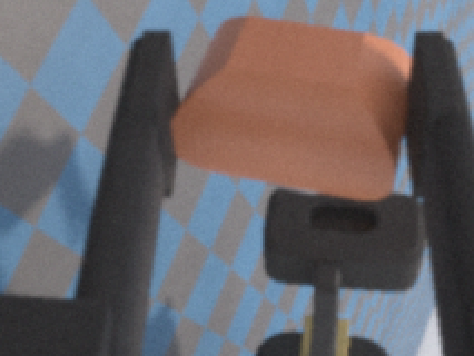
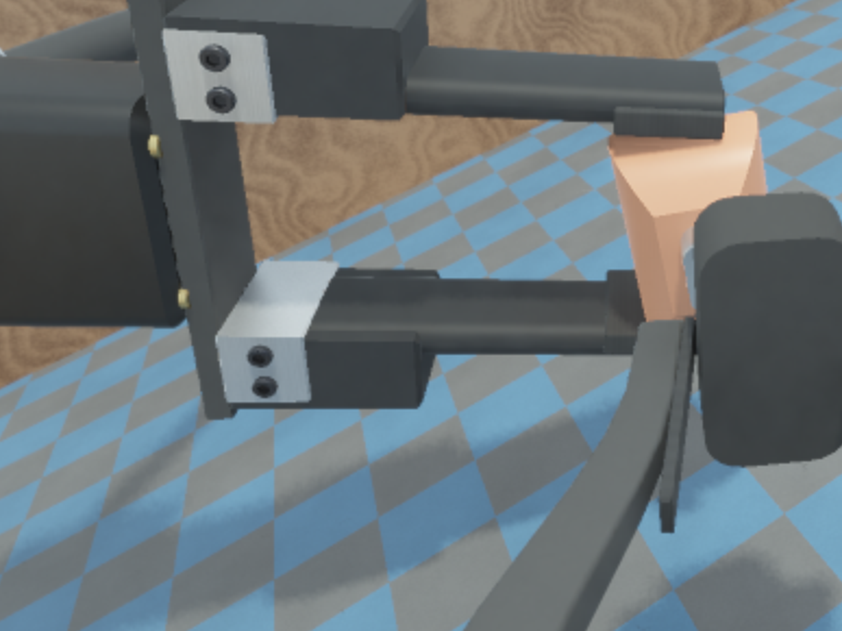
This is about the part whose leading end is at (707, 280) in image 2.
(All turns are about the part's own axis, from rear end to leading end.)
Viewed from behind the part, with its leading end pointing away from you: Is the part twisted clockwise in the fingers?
yes
